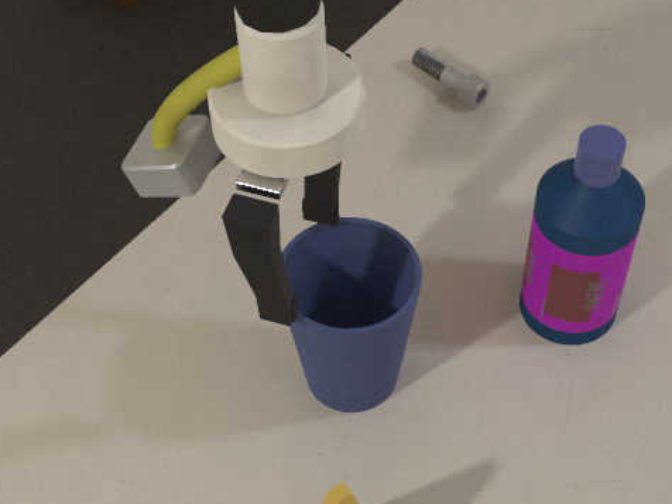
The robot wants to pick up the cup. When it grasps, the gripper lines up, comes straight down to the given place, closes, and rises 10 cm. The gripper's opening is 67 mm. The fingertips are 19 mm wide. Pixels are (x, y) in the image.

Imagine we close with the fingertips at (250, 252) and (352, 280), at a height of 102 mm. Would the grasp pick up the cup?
Yes.
